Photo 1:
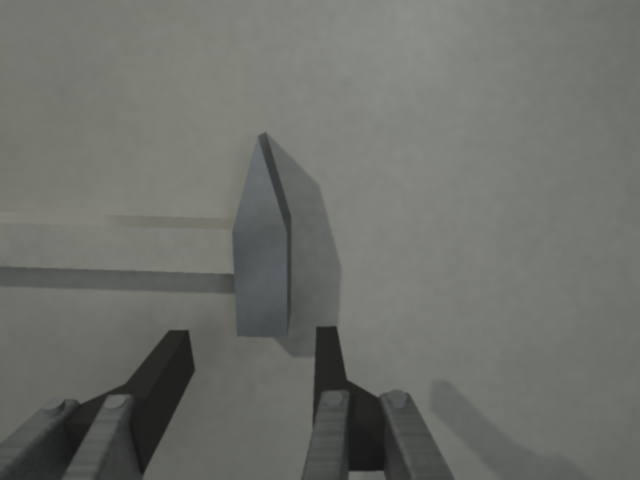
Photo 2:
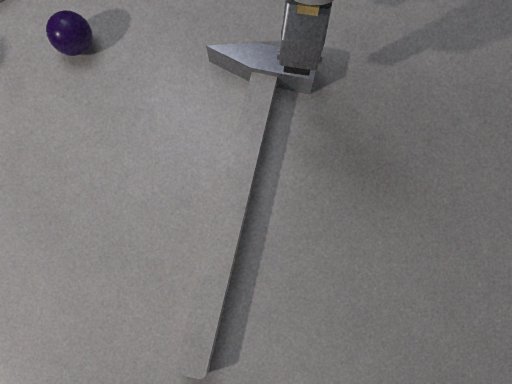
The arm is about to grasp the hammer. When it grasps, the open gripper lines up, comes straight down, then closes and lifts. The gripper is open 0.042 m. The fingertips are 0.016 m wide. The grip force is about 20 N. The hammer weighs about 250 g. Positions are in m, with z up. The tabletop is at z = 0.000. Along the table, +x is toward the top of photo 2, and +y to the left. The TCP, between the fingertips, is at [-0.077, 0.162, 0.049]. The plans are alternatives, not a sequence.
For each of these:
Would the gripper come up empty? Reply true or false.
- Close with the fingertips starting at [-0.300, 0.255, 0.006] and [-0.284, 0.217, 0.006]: true
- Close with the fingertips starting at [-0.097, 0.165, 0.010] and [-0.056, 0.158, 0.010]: false
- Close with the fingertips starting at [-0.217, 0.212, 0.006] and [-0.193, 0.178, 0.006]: true
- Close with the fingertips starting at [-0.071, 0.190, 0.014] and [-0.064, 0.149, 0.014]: true
